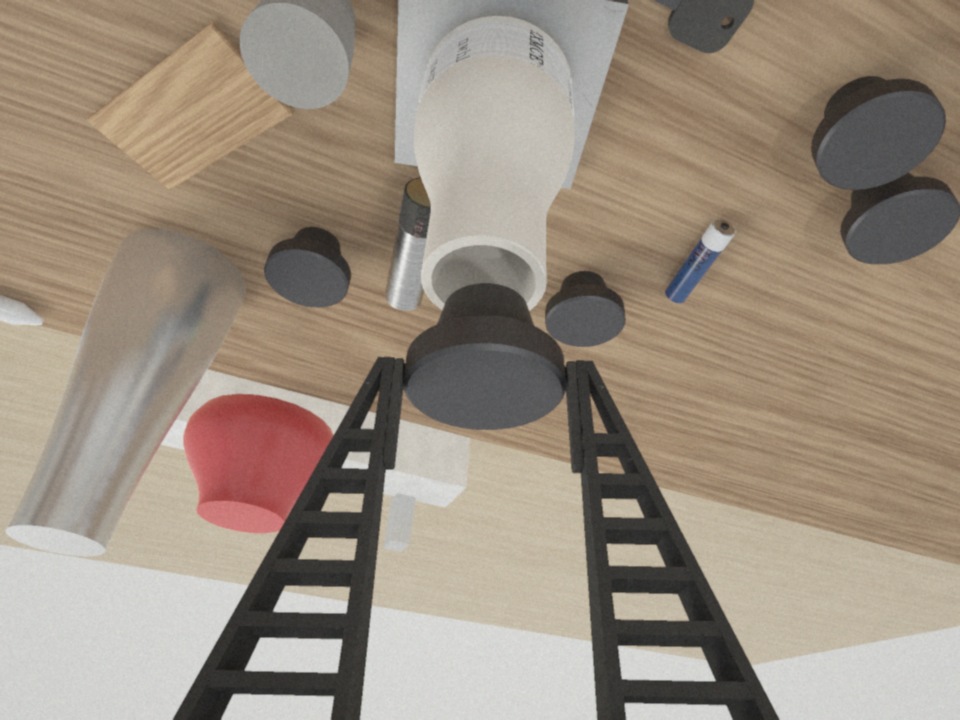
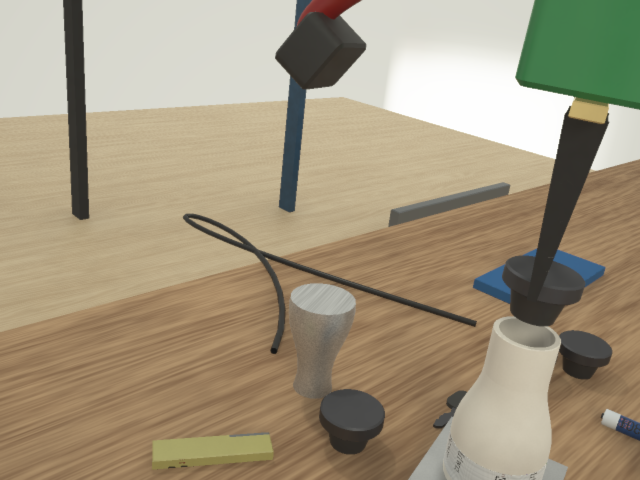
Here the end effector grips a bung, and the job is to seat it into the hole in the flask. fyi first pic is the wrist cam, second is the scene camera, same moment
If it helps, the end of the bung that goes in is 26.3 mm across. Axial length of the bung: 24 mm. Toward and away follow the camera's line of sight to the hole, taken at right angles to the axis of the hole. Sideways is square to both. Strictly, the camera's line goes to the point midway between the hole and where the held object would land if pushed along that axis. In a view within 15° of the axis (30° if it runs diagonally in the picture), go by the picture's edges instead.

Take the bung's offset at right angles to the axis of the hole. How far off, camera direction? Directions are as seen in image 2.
1.1 mm too far from the camera.

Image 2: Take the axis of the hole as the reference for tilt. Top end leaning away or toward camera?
away

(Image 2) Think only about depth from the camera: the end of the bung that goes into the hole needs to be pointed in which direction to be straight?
Away from the camera

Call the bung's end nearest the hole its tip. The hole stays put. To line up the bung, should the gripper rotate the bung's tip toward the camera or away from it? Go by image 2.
Rotate the tip 2° away from the camera.

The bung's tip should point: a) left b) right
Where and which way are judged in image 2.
b

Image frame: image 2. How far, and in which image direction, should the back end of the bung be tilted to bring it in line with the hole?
2° to the left

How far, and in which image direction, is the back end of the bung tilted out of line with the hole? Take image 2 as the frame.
2° to the right
